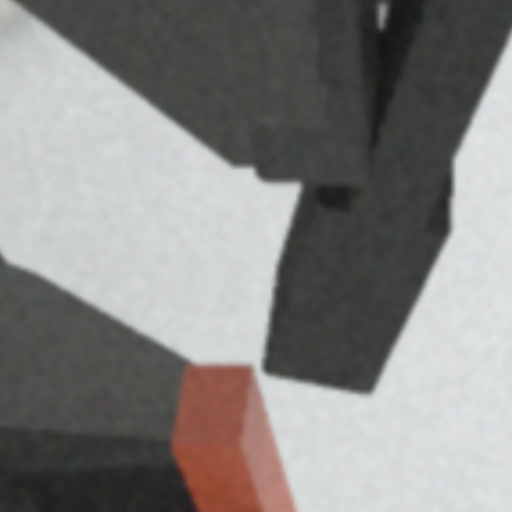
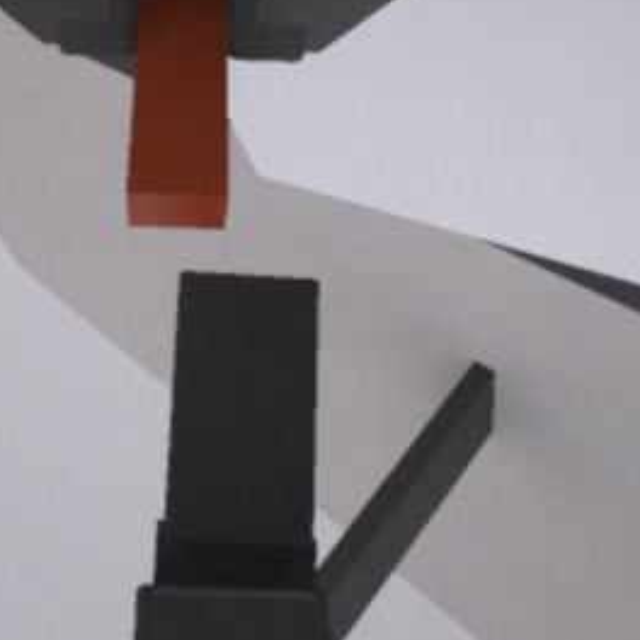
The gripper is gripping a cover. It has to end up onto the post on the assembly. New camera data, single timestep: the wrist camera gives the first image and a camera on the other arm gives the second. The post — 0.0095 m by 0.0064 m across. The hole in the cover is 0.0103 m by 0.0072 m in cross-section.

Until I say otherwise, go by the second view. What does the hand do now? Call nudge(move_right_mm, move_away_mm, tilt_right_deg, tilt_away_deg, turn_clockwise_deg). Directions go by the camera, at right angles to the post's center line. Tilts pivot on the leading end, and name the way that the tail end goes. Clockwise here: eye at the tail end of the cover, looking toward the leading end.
nudge(-6.8, -10.5, 3, -20, -1)
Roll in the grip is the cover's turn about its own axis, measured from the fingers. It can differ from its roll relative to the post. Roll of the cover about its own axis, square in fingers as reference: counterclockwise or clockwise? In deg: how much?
Clockwise, 1 deg
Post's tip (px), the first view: x=213, y=403
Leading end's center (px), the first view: x=323, y=328
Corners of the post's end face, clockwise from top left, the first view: x=186, y=363, x=253, y=363, x=241, y=446, x=171, y=446
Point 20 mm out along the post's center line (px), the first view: x=162, y=262
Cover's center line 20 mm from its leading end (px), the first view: x=376, y=193
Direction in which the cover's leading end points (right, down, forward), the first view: [-0.33, 0.52, 0.79]
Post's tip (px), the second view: x=176, y=211
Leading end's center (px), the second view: x=245, y=279
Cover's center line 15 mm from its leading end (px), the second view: x=238, y=428
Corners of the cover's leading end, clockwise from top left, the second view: x=179, y=269, x=321, y=278, x=302, y=287, x=178, y=279
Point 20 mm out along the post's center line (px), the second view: x=170, y=424
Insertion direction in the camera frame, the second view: [0.03, -0.84, 0.54]
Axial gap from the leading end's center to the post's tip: 2.1 mm
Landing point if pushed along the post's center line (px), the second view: x=244, y=261
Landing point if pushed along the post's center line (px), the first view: x=326, y=341
